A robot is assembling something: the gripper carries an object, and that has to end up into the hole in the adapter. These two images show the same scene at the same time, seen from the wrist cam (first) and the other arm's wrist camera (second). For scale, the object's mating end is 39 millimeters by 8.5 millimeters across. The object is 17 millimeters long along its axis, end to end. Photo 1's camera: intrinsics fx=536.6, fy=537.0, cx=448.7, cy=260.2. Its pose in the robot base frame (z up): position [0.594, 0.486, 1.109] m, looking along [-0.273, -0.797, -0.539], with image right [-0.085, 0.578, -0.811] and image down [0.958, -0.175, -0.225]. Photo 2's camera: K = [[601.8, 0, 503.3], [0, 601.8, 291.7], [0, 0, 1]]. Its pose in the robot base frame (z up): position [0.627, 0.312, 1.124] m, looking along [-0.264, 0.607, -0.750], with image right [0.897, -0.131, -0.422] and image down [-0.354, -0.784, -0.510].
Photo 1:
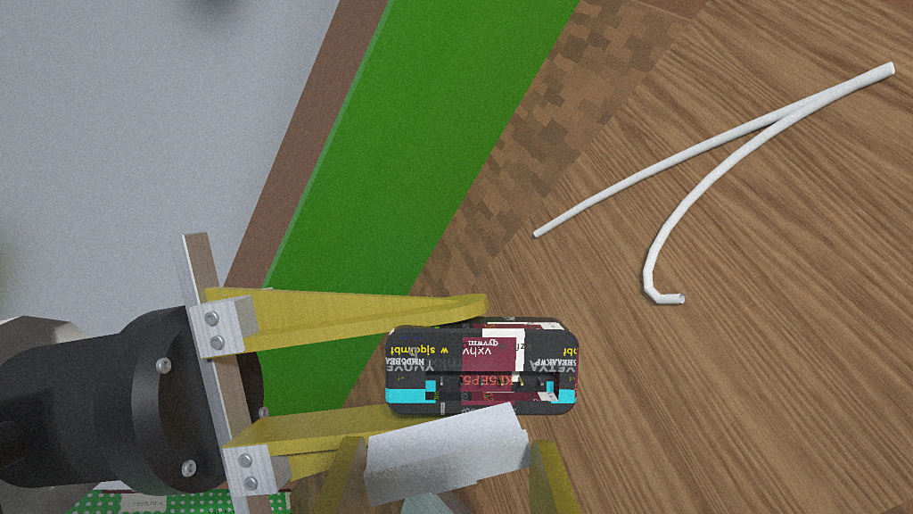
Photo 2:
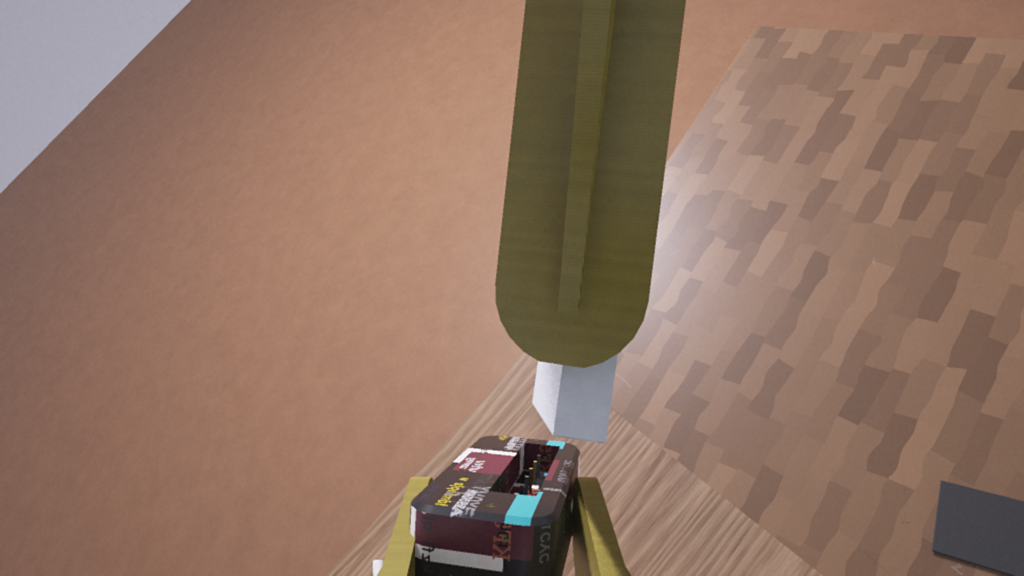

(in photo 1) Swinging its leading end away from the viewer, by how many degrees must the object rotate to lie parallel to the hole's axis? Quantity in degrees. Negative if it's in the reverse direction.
5
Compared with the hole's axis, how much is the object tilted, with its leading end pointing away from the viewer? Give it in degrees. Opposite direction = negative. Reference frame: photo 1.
-5
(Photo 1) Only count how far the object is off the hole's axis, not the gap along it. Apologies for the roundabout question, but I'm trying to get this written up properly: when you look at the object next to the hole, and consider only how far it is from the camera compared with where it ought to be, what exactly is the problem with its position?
It's too far from the camera
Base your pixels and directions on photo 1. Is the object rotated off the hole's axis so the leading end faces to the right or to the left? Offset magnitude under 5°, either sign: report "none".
none
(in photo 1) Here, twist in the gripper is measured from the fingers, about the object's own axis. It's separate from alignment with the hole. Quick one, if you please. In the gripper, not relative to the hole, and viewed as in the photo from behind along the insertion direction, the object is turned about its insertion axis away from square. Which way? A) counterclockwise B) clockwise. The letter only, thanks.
A
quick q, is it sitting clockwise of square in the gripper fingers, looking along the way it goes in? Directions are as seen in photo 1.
no
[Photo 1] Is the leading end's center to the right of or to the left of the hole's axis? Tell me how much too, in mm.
15.8 mm left
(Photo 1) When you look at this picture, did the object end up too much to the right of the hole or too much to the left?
left
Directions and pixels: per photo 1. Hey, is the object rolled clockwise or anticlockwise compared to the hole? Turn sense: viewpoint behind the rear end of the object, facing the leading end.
Anticlockwise
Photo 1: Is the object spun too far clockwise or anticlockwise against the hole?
anticlockwise
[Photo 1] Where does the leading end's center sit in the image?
(443, 432)
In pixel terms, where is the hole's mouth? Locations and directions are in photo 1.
(492, 385)
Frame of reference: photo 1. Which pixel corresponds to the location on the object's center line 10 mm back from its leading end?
(446, 453)
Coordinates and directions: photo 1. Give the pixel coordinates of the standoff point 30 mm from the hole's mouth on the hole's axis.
(505, 431)
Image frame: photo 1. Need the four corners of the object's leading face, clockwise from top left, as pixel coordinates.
(369, 436), (509, 401), (515, 428), (376, 463)
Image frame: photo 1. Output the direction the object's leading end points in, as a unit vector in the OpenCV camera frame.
[-0.09, -0.22, 0.97]
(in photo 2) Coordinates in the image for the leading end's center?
(562, 420)
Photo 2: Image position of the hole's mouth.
(529, 465)
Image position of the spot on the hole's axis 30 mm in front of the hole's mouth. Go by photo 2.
(536, 326)
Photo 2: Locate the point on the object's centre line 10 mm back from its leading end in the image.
(570, 368)
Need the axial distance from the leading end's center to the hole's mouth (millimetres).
13.2
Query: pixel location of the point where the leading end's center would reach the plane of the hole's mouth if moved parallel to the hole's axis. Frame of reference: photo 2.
(559, 490)
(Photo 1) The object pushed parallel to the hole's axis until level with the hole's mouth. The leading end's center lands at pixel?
(442, 412)
